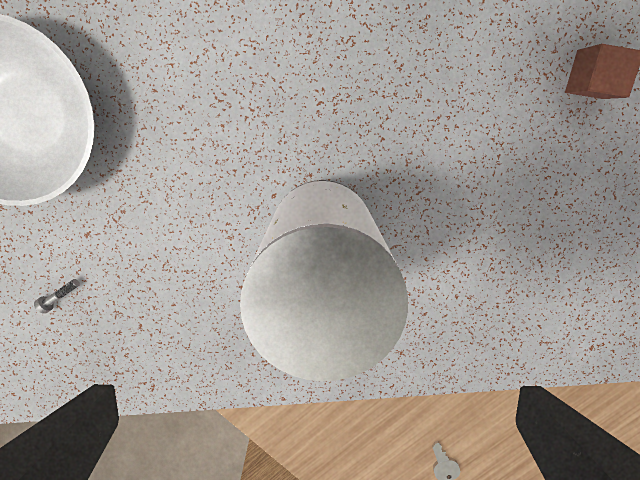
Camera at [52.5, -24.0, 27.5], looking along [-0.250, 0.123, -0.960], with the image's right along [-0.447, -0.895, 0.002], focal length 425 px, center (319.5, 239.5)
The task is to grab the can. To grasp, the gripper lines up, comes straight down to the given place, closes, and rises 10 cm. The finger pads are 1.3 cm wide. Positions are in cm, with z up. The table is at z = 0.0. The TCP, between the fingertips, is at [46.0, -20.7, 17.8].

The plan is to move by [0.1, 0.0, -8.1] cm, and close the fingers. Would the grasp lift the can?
Yes
